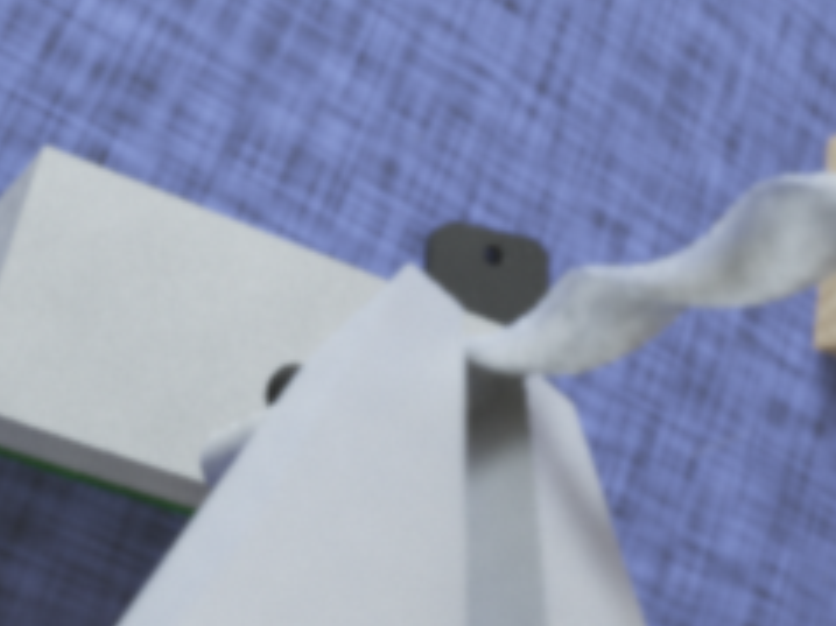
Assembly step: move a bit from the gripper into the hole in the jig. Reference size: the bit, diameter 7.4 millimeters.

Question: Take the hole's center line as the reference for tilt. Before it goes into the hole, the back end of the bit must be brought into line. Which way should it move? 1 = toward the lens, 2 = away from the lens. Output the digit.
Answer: 1
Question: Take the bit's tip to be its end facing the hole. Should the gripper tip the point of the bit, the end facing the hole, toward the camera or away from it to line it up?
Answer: Away from it
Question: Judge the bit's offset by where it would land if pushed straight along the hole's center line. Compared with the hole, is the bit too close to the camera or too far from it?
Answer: Too close
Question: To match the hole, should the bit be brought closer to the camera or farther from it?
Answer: Farther
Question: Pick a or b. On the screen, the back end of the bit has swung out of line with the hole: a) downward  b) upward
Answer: b
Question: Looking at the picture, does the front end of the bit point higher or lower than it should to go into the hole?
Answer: lower
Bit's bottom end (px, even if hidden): [226, 465]
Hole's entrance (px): [295, 396]
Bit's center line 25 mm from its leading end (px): [346, 417]
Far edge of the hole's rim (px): [326, 393]
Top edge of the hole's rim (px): [292, 362]
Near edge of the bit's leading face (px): [202, 467]
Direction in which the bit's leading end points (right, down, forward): [-0.57, 0.28, 0.77]
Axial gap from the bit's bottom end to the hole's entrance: 10.8 mm
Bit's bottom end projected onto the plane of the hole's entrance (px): [195, 466]
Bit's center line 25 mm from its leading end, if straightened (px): [318, 461]
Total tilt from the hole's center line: 12.0°
